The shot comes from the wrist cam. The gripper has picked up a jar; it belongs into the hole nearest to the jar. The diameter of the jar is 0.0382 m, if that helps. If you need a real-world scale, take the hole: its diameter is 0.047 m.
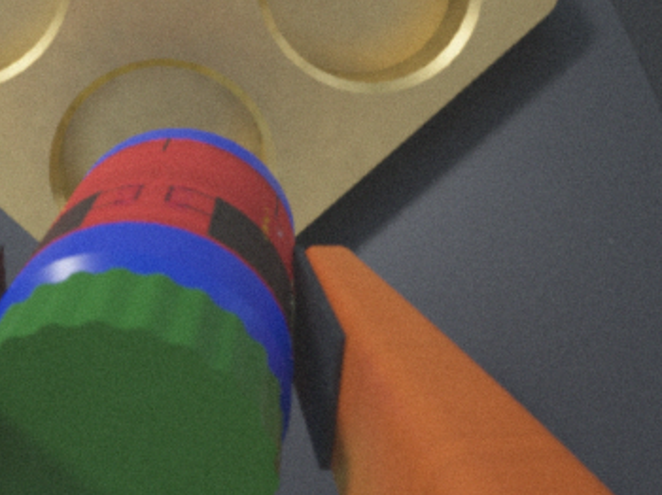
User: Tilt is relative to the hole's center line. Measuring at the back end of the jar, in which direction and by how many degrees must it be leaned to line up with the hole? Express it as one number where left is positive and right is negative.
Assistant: -9°
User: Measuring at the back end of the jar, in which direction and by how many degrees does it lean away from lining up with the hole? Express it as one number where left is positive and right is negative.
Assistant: +9°
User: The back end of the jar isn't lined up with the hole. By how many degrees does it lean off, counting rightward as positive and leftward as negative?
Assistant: -9°
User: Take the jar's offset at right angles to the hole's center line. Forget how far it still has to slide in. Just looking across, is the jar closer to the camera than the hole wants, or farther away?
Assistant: closer
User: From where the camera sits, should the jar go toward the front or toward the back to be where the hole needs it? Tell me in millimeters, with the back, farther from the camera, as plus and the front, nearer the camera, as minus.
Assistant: +2.3 mm
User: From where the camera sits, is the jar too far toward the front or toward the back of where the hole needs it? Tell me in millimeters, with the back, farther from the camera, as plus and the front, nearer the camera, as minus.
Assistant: -2.3 mm
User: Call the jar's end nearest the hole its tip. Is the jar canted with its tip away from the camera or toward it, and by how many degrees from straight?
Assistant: Tip toward the camera, 2°
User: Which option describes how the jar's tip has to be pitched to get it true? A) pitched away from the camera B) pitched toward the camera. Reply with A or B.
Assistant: A
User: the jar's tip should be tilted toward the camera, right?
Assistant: no
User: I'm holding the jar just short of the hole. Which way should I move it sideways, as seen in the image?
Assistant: Left.
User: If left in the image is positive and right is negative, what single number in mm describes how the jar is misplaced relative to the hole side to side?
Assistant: -2.9 mm
